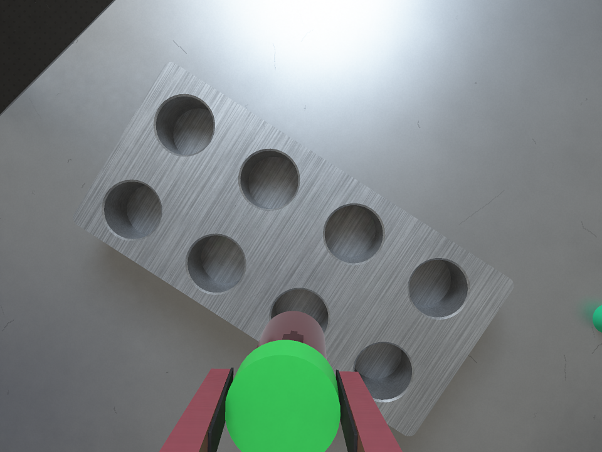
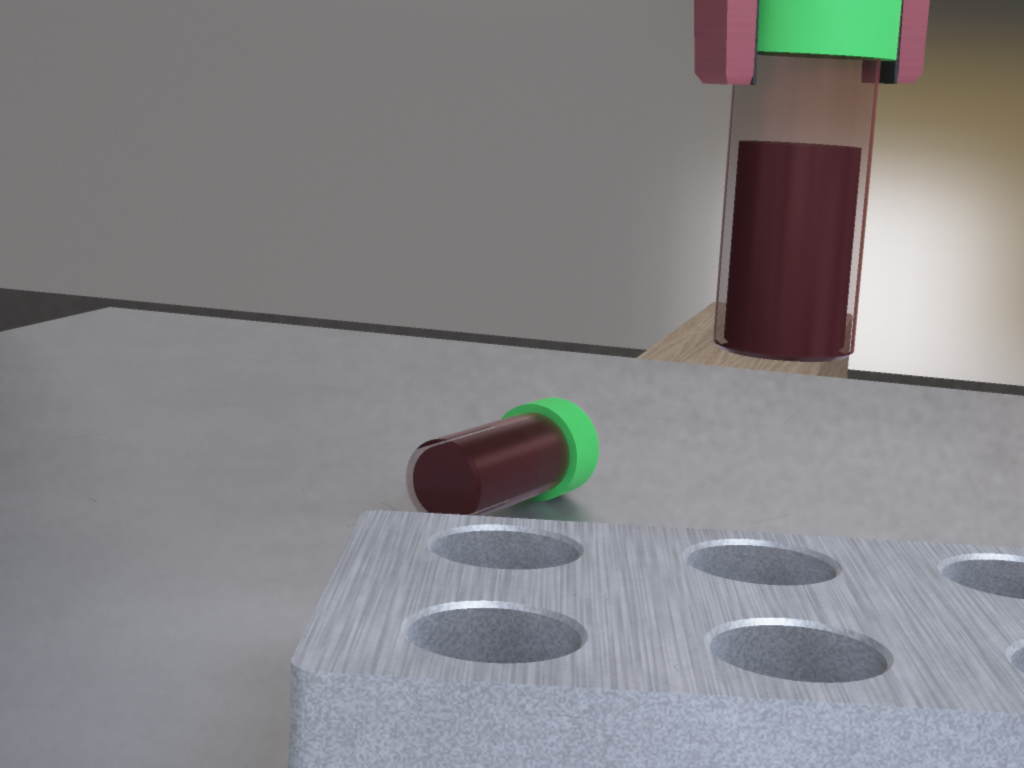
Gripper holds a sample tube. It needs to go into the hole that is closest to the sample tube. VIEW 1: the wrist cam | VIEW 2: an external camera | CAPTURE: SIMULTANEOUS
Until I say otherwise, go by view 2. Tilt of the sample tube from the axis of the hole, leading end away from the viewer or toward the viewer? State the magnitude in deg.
0 degrees
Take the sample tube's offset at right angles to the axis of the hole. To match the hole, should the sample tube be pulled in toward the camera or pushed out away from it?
Pulled in
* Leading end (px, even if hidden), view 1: (293, 342)
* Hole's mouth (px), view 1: (299, 318)
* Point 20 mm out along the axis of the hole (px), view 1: (298, 328)
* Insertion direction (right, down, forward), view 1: [0.03, -0.05, 1.00]
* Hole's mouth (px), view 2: (761, 561)
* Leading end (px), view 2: (782, 350)
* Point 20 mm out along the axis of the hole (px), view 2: (770, 457)
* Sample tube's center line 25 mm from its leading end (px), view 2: (794, 214)
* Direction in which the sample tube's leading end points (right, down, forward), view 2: [-0.05, 0.98, 0.18]
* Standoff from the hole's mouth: 39.9 mm
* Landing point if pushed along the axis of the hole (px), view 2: (765, 559)
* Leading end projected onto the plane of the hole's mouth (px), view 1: (296, 319)
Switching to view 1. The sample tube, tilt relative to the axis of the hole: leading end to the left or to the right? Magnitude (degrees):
0 degrees
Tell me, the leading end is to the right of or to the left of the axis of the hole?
Left
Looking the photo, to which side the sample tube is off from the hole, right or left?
Left
